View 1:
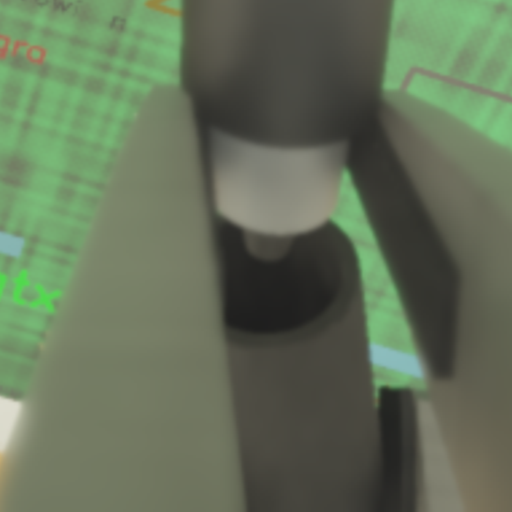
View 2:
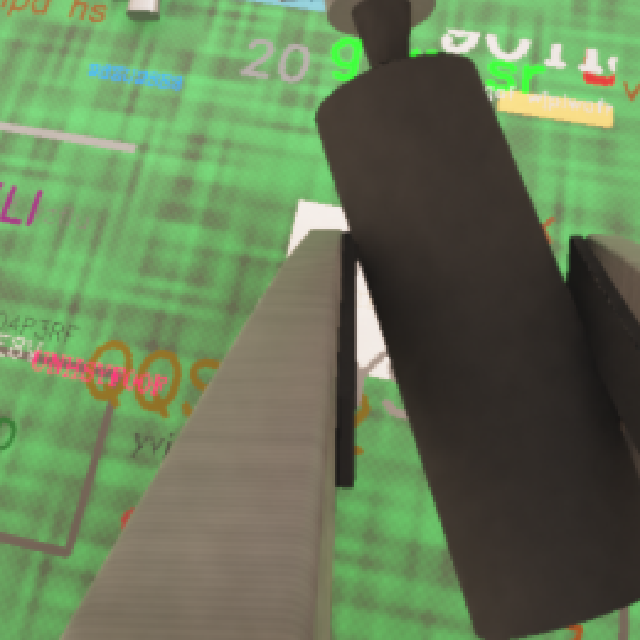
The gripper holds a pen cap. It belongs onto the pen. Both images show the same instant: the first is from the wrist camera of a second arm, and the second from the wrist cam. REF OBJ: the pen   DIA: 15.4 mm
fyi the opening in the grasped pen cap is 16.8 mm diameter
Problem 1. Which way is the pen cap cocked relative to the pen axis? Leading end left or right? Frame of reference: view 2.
left
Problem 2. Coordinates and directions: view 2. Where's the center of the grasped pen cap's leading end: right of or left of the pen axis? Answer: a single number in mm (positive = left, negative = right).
0
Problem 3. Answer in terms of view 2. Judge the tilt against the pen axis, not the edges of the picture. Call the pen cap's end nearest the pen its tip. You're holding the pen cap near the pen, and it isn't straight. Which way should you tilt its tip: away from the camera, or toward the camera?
away
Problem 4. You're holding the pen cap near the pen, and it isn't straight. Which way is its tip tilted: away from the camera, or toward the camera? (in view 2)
toward
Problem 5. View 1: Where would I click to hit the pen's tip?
[267, 243]
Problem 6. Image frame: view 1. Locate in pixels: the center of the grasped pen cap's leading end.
[266, 267]
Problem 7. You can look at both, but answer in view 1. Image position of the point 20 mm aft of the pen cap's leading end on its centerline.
[287, 392]
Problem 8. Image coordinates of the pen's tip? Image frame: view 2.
[390, 68]
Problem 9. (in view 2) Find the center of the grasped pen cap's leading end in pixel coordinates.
[395, 94]
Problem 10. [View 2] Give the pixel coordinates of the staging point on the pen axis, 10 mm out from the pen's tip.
[402, 145]
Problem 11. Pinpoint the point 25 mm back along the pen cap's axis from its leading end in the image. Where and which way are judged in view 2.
[468, 298]
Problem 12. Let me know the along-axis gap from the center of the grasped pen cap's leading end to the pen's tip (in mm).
3
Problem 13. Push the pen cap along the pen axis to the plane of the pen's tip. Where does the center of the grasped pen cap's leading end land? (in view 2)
[390, 68]
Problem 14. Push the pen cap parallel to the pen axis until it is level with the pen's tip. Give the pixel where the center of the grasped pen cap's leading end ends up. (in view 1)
[268, 243]
